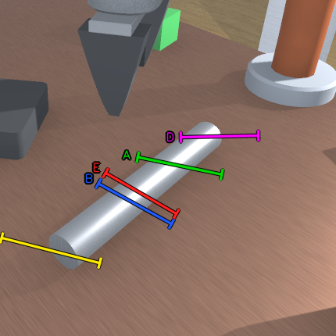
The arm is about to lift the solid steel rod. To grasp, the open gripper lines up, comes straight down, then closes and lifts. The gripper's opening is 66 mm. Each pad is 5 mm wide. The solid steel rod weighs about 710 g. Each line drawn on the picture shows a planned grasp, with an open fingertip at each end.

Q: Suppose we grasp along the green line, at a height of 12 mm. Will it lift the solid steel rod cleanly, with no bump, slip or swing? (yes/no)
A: no
